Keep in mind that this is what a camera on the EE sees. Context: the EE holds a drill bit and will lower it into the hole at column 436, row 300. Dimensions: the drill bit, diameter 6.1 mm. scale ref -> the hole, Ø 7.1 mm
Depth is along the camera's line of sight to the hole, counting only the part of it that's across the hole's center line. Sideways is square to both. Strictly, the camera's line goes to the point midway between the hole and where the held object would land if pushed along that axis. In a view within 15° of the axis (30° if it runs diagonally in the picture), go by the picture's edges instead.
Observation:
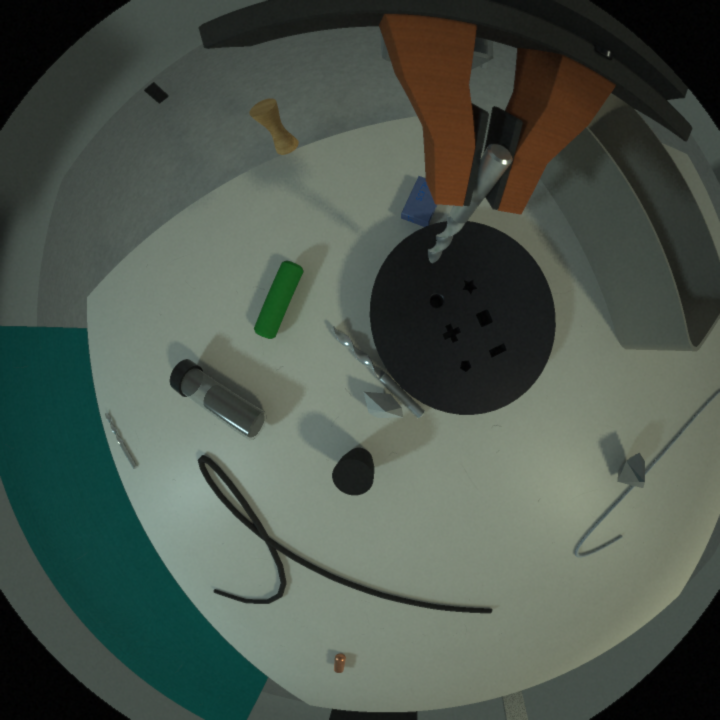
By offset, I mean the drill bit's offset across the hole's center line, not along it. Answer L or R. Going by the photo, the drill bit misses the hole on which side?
L
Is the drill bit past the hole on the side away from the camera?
Yes
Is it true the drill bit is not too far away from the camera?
No
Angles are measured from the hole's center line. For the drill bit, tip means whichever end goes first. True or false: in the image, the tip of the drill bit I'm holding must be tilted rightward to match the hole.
True
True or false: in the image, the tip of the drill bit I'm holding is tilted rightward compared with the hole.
False
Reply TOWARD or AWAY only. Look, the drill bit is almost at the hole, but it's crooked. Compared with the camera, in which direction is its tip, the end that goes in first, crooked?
TOWARD
